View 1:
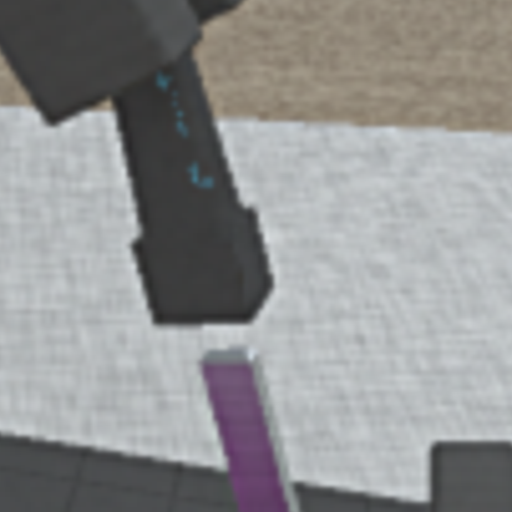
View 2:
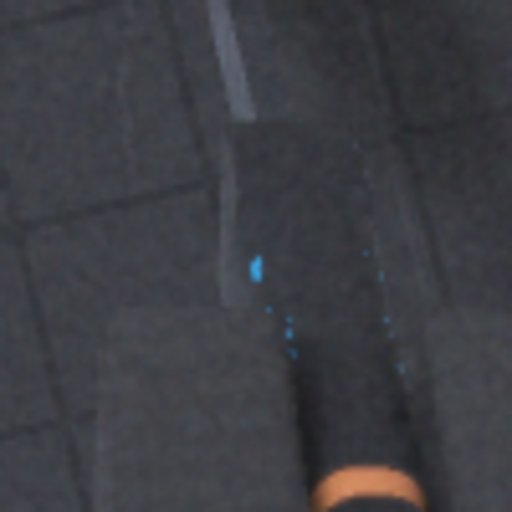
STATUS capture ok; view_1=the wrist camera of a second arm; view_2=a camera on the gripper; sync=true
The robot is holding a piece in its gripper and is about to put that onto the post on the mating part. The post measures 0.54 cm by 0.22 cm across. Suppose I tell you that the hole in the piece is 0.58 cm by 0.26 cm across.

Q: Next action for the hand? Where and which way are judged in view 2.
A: It's lined up and straight, so push it straight on.
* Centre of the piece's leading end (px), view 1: (215, 308)
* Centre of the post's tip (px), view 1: (226, 351)
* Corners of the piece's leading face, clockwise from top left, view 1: (179, 292), (277, 288), (253, 325), (152, 329)
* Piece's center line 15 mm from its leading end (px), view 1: (175, 161)
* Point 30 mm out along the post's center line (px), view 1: (146, 50)
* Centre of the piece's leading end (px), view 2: (283, 202)
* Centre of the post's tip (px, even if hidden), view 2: (274, 167)
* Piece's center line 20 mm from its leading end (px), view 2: (327, 377)
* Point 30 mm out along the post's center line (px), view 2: (341, 432)
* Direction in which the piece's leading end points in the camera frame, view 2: [0.08, -0.34, 0.94]
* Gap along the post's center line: 4.6 mm
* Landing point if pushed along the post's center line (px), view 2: (274, 167)
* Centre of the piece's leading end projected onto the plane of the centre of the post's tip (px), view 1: (226, 351)
